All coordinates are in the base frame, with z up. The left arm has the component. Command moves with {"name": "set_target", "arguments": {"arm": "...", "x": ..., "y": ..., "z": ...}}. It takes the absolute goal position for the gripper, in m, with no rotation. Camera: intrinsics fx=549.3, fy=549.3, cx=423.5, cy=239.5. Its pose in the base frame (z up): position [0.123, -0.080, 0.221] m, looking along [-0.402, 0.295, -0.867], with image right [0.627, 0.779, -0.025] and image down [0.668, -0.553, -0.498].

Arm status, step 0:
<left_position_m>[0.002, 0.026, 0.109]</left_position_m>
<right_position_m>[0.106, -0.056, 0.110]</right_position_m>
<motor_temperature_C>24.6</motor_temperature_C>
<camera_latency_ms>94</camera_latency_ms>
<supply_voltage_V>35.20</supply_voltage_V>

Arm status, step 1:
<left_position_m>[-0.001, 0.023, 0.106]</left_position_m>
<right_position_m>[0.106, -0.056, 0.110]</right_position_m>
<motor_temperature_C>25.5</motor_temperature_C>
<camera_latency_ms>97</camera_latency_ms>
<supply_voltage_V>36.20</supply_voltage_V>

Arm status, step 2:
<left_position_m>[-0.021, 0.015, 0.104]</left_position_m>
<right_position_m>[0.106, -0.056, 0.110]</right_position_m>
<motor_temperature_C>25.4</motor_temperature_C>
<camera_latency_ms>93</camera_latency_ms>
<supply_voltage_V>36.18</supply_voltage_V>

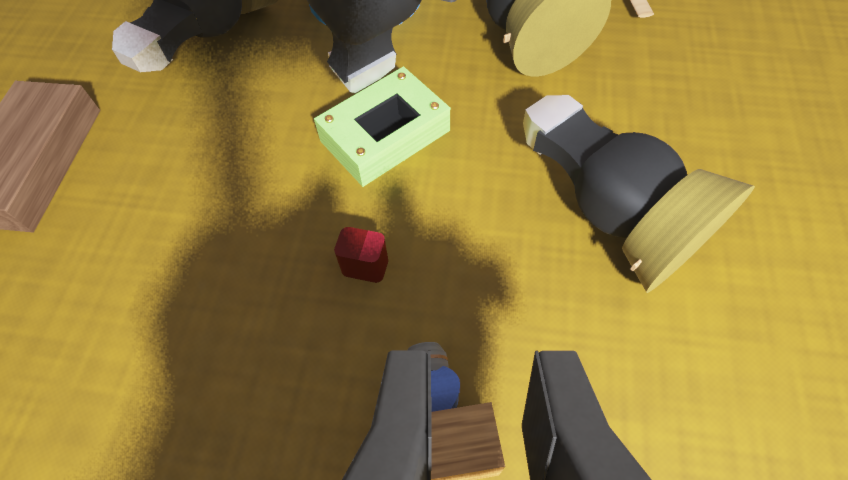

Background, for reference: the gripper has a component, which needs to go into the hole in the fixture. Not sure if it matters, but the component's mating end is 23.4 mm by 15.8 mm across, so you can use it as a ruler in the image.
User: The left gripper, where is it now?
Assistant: [-0.021, 0.015, 0.104]
